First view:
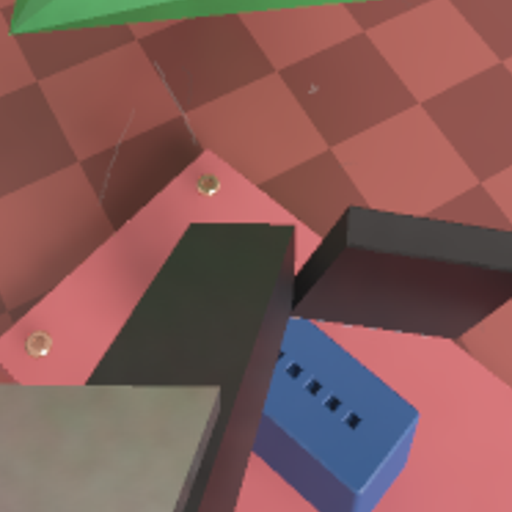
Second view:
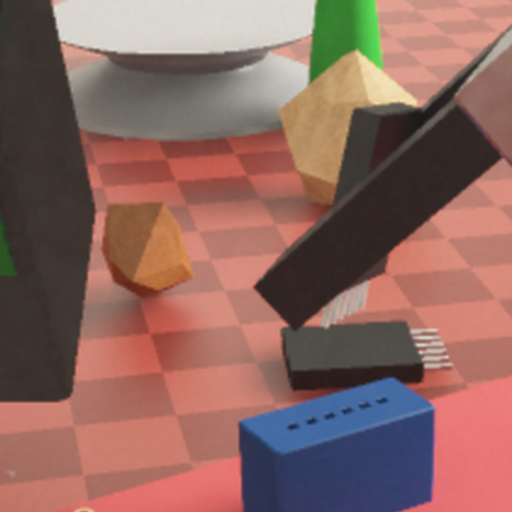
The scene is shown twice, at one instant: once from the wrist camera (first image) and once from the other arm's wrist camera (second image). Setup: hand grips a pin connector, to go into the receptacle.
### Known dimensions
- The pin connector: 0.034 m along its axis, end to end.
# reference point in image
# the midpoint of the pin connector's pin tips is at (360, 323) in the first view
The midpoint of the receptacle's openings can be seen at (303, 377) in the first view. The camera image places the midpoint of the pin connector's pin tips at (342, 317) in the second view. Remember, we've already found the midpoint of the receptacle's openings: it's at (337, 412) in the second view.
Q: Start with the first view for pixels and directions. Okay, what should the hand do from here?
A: Swing the pin connector's top 13° to the left and 8° further from the camera, pivoting on its tip. Twist it 37° clockwise, as seen from its top. Shift the pin connector 7 mm to the left and 2 mm nearer to the camera. Then push it straight in.
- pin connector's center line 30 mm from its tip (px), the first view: (435, 252)
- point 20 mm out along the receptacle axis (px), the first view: (309, 312)
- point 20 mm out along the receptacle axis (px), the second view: (337, 300)
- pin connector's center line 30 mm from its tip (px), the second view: (384, 133)
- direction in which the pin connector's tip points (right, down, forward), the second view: [-0.22, 0.88, 0.41]
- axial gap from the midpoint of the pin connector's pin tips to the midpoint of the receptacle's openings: 14 mm
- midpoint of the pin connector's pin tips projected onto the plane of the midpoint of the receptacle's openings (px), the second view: (343, 394)
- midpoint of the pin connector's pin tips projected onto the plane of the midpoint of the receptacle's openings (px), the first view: (353, 368)
